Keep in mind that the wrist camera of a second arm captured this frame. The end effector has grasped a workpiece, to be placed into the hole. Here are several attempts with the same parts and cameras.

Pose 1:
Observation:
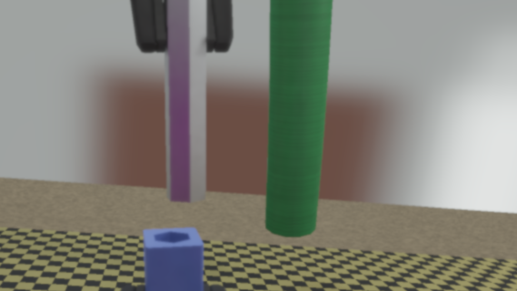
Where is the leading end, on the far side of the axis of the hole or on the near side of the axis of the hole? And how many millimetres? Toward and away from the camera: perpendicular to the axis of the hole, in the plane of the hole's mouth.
0.9 mm to the near side

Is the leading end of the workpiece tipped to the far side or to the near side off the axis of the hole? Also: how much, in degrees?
0°

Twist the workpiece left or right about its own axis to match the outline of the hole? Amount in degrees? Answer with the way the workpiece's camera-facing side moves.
5° left

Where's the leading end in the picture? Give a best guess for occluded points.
[185, 198]

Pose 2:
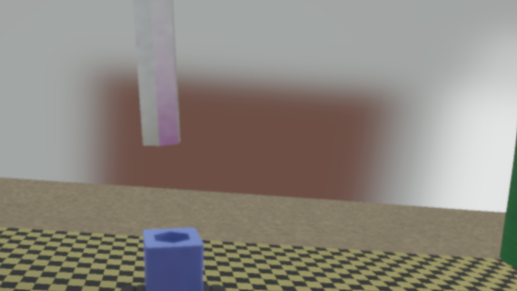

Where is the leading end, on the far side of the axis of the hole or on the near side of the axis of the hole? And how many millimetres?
2.7 mm to the far side

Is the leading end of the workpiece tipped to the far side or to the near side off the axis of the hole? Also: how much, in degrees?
1° to the far side

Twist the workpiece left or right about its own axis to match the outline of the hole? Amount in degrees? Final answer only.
12° right

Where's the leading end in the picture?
[161, 143]

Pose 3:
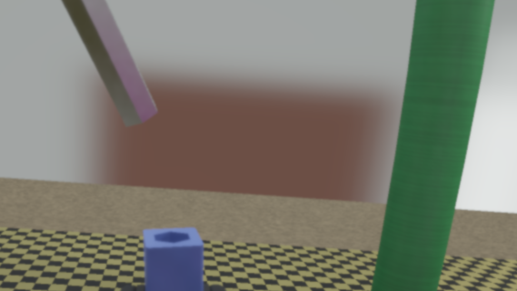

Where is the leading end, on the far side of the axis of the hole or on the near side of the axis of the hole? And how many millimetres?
7.5 mm to the far side

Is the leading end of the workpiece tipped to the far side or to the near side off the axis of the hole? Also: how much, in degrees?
17° to the far side

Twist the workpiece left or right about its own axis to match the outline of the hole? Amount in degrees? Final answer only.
2° right

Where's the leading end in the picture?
[141, 116]

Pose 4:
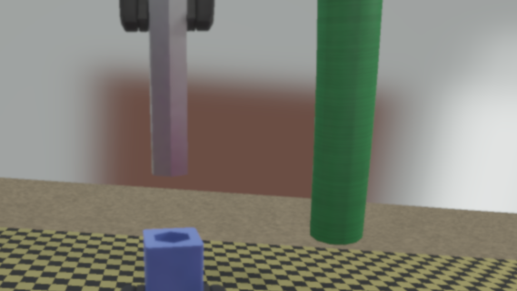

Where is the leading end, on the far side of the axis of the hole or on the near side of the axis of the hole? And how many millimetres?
4.8 mm to the far side

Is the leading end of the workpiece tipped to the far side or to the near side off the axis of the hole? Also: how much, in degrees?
0°

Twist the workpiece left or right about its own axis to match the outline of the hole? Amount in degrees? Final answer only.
0°

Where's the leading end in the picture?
[169, 173]

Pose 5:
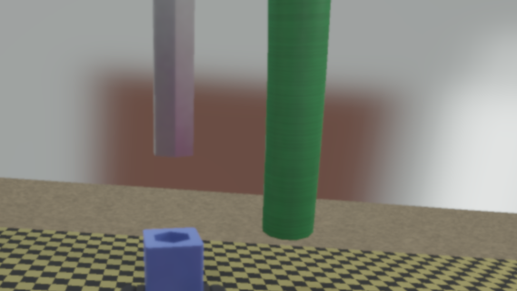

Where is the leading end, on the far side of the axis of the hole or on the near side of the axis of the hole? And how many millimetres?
4.5 mm to the near side

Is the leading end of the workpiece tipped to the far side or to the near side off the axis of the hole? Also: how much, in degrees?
0°

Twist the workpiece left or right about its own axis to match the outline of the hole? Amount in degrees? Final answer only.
1° right

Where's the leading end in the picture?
[173, 154]

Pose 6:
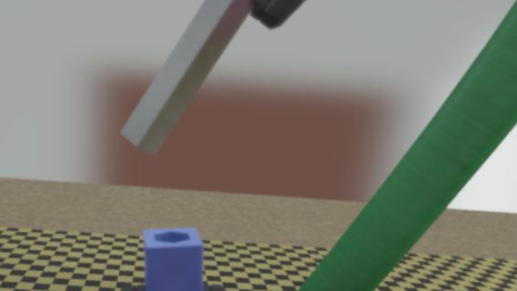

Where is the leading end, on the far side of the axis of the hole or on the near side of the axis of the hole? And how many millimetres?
10.1 mm to the near side

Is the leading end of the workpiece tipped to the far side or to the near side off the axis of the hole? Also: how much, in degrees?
6° to the far side

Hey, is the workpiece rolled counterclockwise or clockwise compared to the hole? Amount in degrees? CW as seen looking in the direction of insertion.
4° clockwise

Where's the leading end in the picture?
[138, 142]

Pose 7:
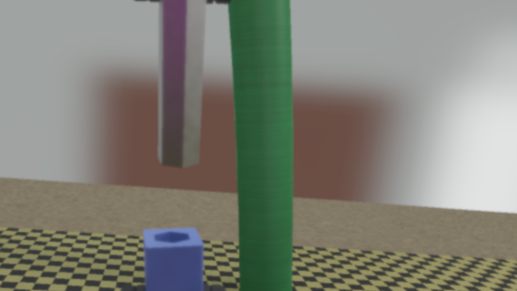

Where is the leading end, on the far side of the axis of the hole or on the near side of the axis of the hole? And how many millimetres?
5.2 mm to the near side

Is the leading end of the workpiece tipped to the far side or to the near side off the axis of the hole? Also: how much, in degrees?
12° to the far side

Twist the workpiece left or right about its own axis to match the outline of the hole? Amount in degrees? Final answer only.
5° left

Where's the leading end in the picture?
[178, 160]

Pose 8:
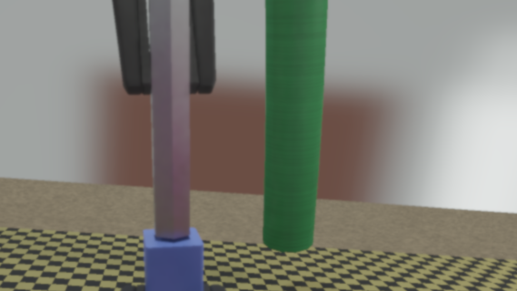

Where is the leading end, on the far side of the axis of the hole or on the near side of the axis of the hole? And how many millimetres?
0.0 mm

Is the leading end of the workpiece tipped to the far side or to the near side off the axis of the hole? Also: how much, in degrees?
0°

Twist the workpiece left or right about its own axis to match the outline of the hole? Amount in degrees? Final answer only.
0°

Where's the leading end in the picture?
[171, 232]
